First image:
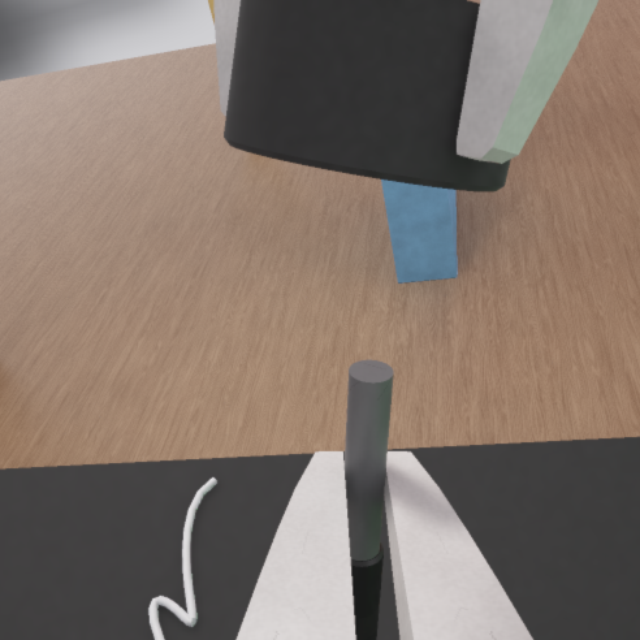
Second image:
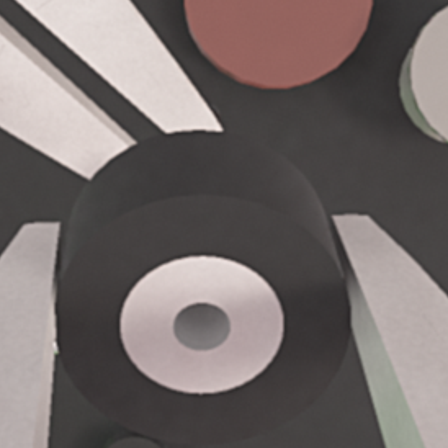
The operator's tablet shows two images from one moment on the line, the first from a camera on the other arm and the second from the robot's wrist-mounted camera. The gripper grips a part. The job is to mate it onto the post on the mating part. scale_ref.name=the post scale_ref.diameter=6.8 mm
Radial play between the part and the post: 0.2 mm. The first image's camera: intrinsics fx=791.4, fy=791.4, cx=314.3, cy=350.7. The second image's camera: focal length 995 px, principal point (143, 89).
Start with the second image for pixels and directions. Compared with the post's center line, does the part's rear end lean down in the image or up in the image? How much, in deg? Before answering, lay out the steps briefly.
Leading end at (197, 245)
10 mm back along its center line: (199, 285)
If it were straight, that would be at (195, 268)
The difference has a component of 17.9 px down in the image
At about 7.4 px/mm, that's 17.9 / 7.4 = 2.4 mm
Its rear end leans asin(2.4 / 10) = 14° that way, so its leading end points up in the image
Final answer: down, 14 deg
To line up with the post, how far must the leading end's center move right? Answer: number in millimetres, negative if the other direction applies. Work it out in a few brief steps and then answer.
Leading end at (197, 245), post at (196, 208)
Gap along the axis ≈ 31.8 mm
Pushed straight on, it lands at (201, 190)
Its miss has a component of 5.0 px right
Scale that way ≈ 5.83 px/mm
Offset = 5.0 / 5.83 = 0.9 mm
Final answer: -0.9
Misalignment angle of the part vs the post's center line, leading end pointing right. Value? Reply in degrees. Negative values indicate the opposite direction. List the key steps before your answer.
Leading end at (197, 245)
10 mm back along its center line: (199, 285)
If it were straight, that would be at (195, 268)
The difference has a component of 4.1 px right
At about 7.69 px/mm, that's 4.1 / 7.69 = 0.5 mm
Its rear end leans asin(0.5 / 10) = 3° that way, so its leading end points left
Final answer: -3
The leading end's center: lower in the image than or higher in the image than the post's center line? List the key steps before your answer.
Leading end at (197, 245), post at (196, 208)
Gap along the axis ≈ 31.8 mm
Pushed straight on, it lands at (201, 190)
Its miss has a component of 18.1 px up in the image
Scale that way ≈ 5.68 px/mm
Offset = 18.1 / 5.68 = 3.2 mm
Final answer: higher
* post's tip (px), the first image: (371, 371)
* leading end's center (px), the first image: (362, 165)
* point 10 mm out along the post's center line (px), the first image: (374, 311)
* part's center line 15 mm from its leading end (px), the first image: (384, 43)
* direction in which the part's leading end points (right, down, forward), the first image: [-0.16, 0.94, 0.29]
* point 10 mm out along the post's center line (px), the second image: (194, 224)
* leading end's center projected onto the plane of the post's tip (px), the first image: (352, 375)
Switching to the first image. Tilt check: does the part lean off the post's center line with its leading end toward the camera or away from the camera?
toward
